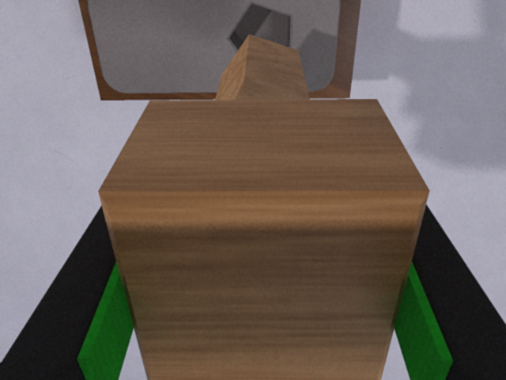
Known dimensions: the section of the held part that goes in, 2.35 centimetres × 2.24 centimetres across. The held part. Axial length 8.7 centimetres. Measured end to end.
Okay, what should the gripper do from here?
It's lined up and straight, so slide it straight in.
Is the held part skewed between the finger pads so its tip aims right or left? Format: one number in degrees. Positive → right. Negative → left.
0
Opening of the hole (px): (262, 38)
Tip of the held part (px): (263, 75)
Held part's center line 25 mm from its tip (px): (263, 110)
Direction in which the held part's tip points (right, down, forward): [0.02, -0.56, 0.83]
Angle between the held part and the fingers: 0°
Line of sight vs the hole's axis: 14°
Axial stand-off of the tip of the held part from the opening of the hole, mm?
Hard to tell when looking along the axis: about 28 to 46 mm. A look from the side would help.
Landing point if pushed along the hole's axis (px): (262, 38)
